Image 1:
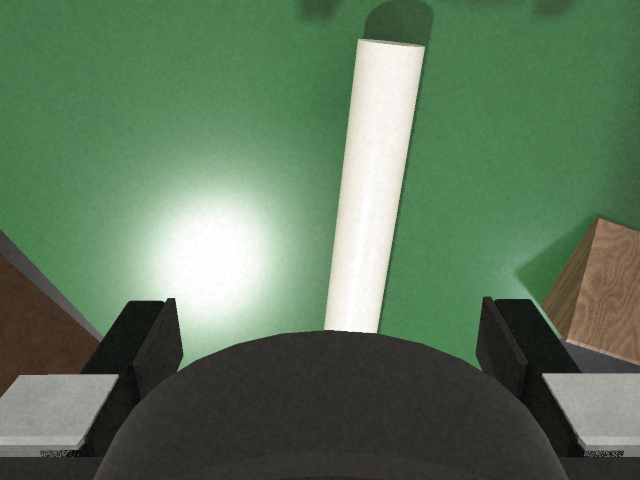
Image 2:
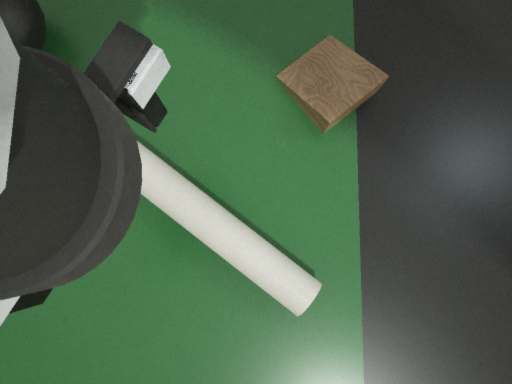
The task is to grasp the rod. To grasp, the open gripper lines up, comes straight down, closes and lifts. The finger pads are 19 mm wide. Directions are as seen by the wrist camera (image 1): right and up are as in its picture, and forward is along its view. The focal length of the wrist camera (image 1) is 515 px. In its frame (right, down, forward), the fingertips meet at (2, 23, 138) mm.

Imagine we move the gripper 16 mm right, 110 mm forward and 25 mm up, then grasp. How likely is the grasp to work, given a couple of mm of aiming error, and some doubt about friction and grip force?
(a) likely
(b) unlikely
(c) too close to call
b
